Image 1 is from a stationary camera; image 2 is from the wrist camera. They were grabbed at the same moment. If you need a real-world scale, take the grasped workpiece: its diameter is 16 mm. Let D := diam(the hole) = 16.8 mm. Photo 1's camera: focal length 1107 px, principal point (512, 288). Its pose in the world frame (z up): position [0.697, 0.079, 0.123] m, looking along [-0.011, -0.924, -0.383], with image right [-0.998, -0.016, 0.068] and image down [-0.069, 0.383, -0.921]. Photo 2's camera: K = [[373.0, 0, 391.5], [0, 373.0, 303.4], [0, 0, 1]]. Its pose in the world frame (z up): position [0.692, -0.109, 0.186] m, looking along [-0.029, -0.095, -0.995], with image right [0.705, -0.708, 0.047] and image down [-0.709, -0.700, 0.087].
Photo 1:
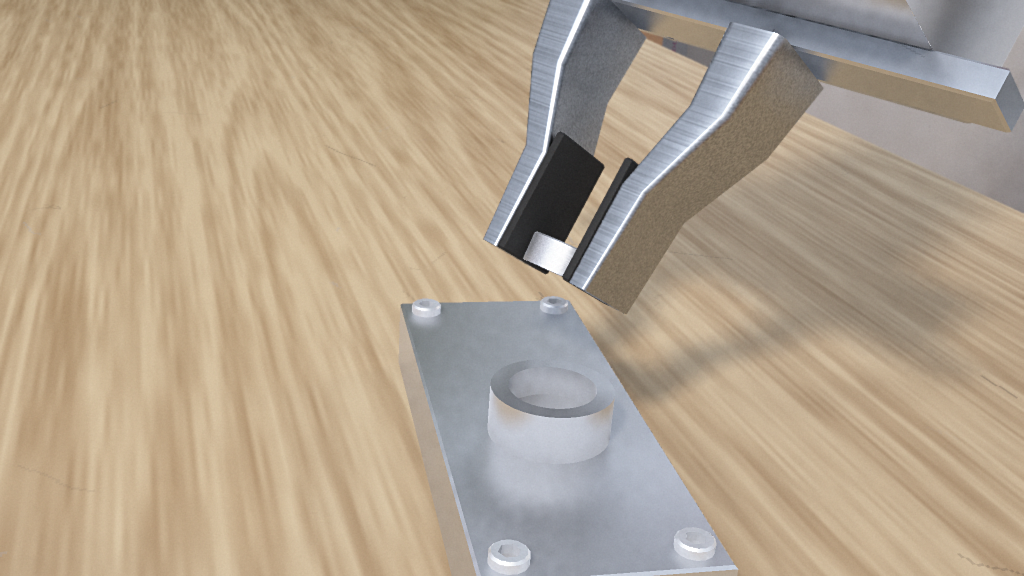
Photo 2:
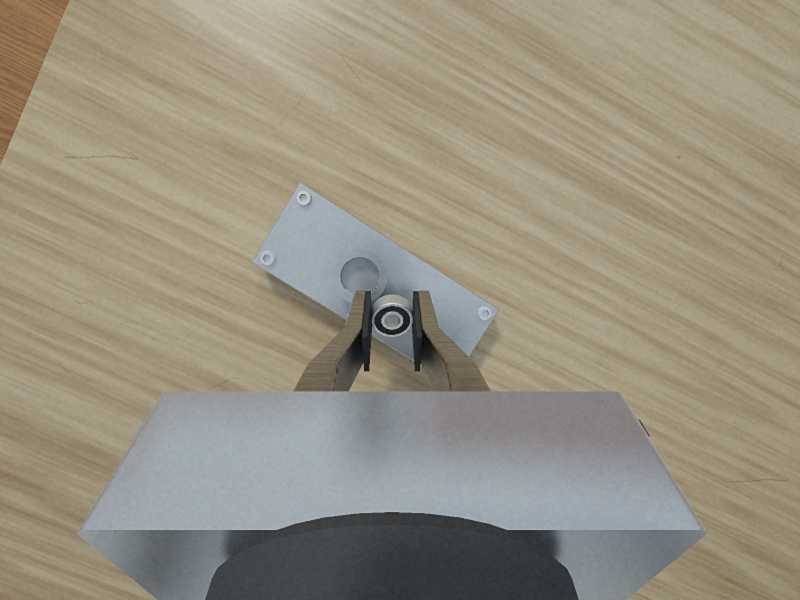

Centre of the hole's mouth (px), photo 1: (552, 387)
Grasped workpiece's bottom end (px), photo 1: (559, 275)
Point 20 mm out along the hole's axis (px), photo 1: (561, 289)
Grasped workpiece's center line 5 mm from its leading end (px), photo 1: (569, 252)
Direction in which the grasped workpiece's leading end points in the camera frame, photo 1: [-0.41, 0.91, 0.02]
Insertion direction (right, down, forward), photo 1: [-0.07, 0.92, 0.38]
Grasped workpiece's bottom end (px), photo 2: (391, 311)
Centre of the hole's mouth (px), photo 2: (359, 276)
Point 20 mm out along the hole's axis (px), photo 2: (357, 277)
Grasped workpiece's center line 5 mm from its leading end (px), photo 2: (392, 319)
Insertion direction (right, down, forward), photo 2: [-0.05, -0.09, 1.00]
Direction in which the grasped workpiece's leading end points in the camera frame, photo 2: [-0.04, -0.56, 0.83]
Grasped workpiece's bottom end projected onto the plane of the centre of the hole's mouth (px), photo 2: (390, 307)
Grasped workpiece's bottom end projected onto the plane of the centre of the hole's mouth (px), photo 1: (553, 344)

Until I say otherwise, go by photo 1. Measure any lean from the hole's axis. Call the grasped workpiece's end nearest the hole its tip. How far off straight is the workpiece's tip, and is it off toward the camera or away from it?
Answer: 22°, toward the camera

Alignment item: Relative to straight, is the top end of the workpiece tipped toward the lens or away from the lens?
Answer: The top end is tipped 22° away from the lens.

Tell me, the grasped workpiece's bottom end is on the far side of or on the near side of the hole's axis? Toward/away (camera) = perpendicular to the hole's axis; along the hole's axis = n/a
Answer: Far side

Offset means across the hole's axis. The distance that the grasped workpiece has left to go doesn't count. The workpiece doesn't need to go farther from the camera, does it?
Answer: No, it doesn't.
